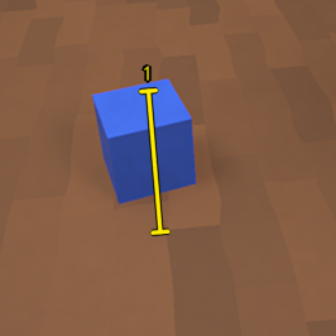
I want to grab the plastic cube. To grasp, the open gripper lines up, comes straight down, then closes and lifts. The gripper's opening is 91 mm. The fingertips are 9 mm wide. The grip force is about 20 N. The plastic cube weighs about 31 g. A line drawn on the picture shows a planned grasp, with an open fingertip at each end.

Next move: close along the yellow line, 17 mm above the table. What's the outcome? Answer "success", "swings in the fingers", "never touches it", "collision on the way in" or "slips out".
success
